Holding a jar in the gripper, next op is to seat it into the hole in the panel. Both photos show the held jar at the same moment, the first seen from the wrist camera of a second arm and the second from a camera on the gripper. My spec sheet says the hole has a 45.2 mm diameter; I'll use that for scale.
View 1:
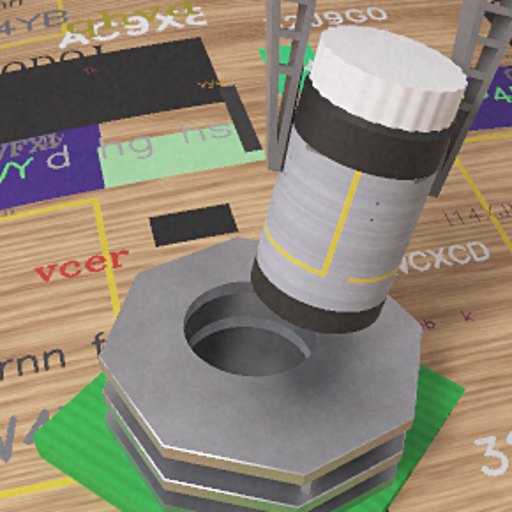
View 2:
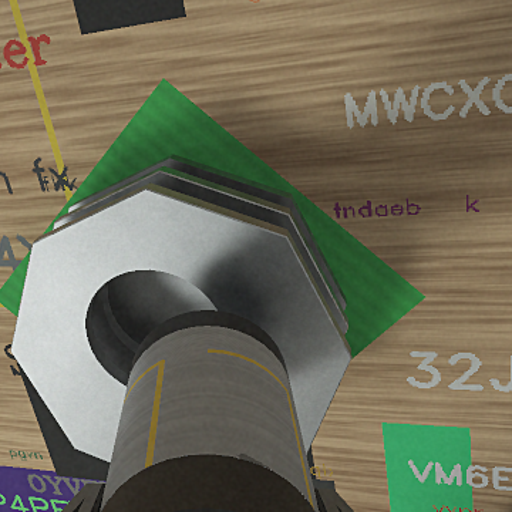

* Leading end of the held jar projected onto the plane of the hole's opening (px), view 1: [309, 327]
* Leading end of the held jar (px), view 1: [315, 292]
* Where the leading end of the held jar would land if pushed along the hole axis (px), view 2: [216, 345]
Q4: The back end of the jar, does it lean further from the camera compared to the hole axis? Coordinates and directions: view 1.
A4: Yes
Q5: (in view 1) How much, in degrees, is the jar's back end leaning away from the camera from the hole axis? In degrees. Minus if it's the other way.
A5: 5
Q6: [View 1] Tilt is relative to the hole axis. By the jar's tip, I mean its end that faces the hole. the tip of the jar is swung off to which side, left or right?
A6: left
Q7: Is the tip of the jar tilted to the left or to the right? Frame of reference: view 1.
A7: The tip is tilted to the left.
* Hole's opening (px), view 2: [154, 335]
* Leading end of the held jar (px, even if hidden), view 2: [208, 377]
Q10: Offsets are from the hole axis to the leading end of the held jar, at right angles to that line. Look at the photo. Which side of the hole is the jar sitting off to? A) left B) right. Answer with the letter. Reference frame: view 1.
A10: B
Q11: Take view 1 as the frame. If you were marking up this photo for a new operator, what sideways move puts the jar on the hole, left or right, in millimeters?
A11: Left, 19.5 mm
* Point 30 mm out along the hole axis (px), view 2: [126, 398]
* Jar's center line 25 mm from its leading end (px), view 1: [336, 229]
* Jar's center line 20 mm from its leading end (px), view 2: [208, 423]
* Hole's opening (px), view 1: [251, 326]
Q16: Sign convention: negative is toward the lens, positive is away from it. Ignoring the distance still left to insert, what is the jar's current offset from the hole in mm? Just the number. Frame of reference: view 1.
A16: 2.7
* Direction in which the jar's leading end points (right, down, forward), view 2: [0.05, -0.26, 0.96]
